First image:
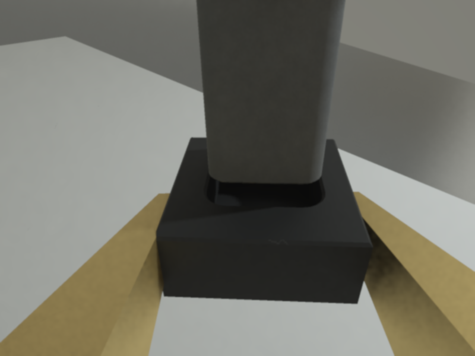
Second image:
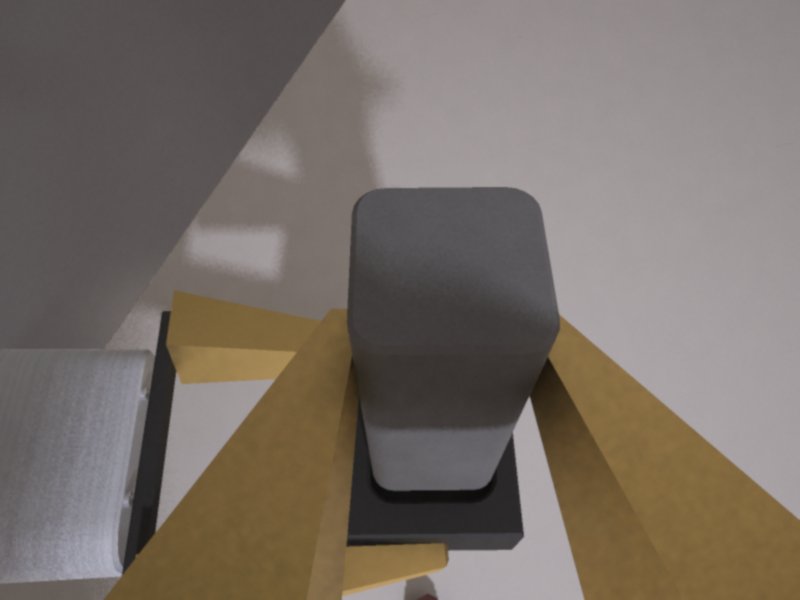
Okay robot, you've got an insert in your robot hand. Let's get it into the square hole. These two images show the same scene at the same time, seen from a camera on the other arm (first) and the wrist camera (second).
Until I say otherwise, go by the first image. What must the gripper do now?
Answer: It's lined up and straight, so slide it straight in.

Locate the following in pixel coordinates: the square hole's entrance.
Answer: (263, 171)

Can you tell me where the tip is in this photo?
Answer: (264, 155)

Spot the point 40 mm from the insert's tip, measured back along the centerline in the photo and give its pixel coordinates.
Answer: (267, 44)

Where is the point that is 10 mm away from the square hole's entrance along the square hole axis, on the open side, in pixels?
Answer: (264, 148)

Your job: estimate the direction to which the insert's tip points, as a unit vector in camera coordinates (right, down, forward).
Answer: [0.01, 0.83, 0.56]

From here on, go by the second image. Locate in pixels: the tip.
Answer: (431, 431)

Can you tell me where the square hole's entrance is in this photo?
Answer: (430, 438)

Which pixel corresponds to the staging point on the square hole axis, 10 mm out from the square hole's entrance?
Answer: (431, 428)

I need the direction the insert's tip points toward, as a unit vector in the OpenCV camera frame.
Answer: [0.00, 0.52, 0.85]

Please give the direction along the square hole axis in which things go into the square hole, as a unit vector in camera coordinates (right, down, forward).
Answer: [0.00, 0.52, 0.85]

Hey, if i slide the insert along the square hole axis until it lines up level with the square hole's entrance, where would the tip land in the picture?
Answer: (430, 438)

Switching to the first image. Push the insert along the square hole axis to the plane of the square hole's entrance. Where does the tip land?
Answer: (263, 171)
